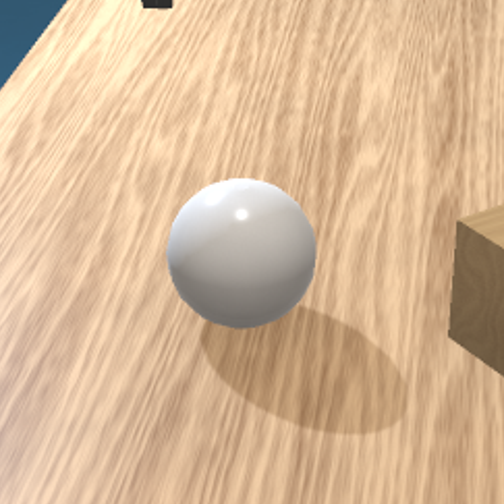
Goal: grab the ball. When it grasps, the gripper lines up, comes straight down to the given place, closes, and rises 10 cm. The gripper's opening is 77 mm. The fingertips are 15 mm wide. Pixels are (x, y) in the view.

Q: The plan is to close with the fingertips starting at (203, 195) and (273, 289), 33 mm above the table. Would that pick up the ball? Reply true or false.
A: true
